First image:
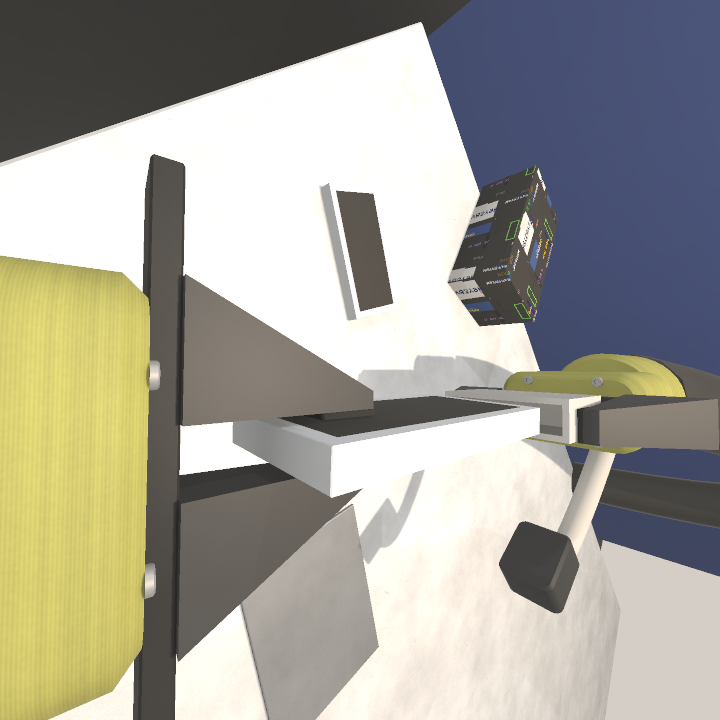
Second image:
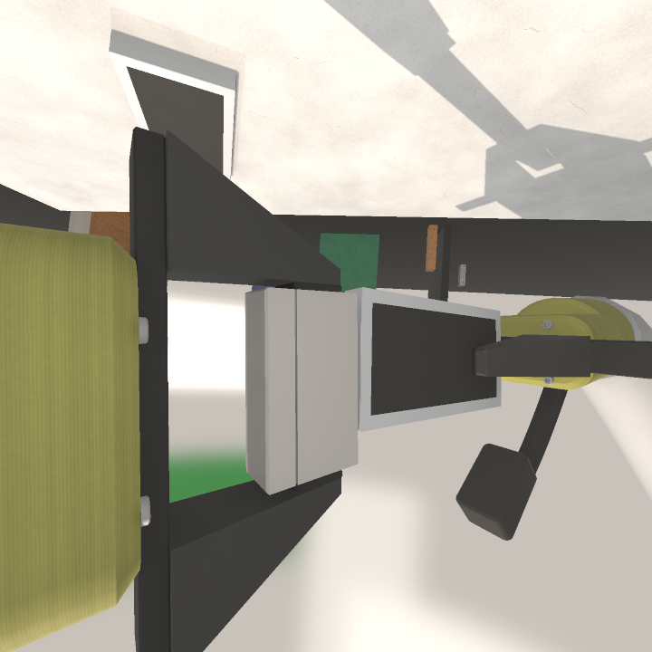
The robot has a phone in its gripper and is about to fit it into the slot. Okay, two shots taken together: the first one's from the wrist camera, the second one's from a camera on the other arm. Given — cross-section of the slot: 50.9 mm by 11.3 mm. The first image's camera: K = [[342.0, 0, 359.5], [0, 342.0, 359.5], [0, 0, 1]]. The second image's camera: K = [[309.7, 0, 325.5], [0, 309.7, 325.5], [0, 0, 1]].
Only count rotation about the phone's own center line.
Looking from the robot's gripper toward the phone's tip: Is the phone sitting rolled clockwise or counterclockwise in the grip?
Clockwise

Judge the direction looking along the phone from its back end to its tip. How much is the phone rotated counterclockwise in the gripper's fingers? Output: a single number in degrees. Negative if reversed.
-3

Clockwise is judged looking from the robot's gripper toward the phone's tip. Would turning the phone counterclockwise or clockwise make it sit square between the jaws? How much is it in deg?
3° counterclockwise

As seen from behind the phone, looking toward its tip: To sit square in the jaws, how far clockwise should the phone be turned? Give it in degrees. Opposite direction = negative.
-3
